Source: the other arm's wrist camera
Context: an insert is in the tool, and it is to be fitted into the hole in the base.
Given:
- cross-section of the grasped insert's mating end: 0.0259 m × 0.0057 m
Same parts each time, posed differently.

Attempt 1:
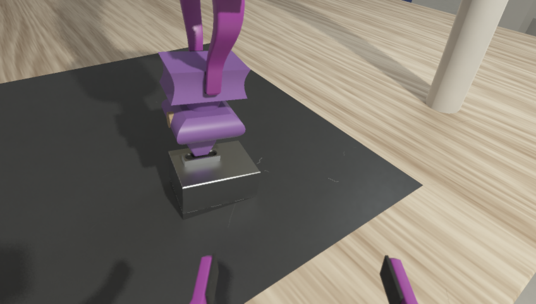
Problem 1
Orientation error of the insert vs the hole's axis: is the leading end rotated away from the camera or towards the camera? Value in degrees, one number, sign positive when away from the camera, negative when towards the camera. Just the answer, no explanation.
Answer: 0
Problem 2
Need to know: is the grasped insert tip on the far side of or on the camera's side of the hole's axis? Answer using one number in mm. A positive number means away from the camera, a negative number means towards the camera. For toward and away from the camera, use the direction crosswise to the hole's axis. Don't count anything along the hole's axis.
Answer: 0.0
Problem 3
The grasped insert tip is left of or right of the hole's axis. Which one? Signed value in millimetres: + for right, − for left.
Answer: 0.0
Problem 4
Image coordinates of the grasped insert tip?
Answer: (201, 154)
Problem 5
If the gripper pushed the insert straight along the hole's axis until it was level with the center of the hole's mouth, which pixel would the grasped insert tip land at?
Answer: (201, 154)
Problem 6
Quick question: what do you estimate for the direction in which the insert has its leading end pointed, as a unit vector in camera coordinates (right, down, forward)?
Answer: [-0.14, 0.80, 0.58]

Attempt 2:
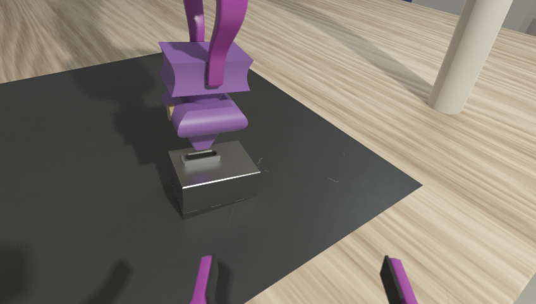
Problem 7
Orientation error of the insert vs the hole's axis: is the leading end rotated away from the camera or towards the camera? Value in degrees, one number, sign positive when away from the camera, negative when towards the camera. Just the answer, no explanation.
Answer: 1
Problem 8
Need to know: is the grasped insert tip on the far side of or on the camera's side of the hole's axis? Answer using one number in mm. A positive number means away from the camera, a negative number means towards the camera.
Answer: -2.6
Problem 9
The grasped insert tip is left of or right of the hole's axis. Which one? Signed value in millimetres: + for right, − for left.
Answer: 0.8
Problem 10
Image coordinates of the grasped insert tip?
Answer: (202, 148)
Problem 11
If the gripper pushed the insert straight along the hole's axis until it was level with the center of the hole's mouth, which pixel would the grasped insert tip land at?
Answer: (202, 156)
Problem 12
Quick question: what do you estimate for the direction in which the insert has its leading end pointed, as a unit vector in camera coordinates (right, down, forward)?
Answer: [-0.15, 0.80, 0.58]
